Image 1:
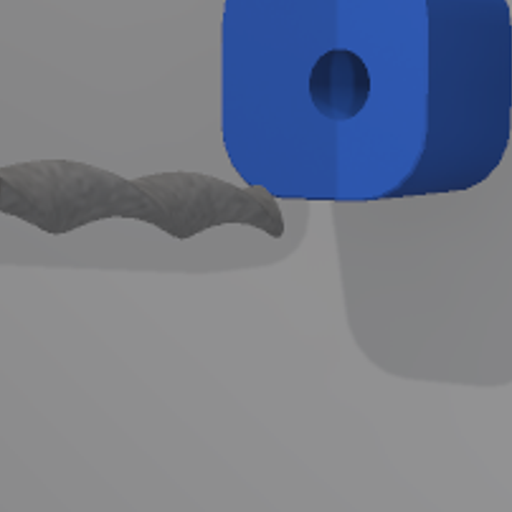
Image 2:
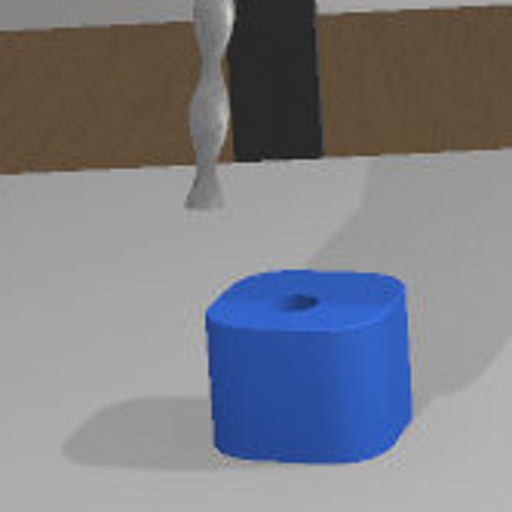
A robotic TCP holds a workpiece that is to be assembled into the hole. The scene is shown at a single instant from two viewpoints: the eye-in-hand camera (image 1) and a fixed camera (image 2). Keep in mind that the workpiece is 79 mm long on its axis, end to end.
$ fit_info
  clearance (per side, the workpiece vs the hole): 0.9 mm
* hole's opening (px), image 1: (339, 84)
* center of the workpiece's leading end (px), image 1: (267, 211)
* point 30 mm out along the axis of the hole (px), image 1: (192, 81)
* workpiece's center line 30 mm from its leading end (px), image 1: (80, 198)
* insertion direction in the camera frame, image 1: [0.45, 0.01, 0.89]
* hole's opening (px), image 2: (292, 303)
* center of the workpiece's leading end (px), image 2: (204, 207)
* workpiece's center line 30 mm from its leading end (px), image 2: (212, 40)
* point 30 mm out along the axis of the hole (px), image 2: (281, 138)
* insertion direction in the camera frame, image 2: [0.06, 0.99, 0.13]
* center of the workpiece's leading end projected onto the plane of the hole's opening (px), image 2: (210, 302)
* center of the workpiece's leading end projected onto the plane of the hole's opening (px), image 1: (347, 202)

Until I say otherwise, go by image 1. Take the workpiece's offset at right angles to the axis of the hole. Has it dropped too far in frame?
Yes

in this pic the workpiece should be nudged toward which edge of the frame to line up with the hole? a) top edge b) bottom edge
a

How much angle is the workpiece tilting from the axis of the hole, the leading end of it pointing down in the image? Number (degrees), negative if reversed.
6

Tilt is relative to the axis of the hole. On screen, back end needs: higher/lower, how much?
Lower, 6°

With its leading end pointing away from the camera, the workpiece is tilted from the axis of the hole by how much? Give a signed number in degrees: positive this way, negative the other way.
-3

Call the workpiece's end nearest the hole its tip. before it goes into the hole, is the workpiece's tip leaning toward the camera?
yes
